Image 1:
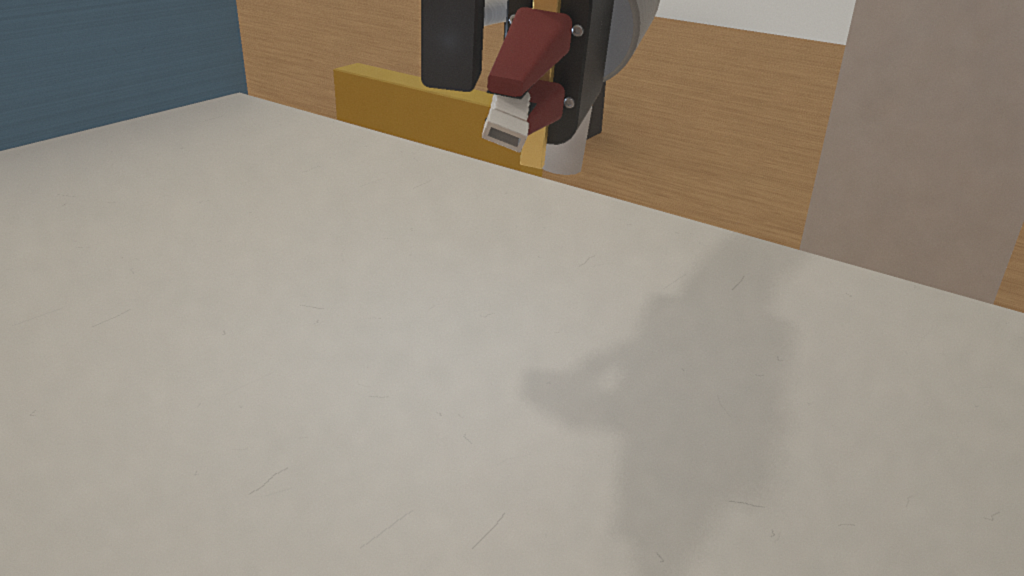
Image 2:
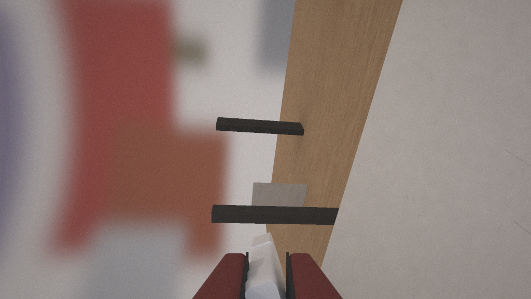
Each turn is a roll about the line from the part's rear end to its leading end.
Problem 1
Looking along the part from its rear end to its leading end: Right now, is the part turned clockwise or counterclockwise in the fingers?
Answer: counterclockwise
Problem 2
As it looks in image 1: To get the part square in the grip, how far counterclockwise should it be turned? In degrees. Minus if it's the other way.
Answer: 18
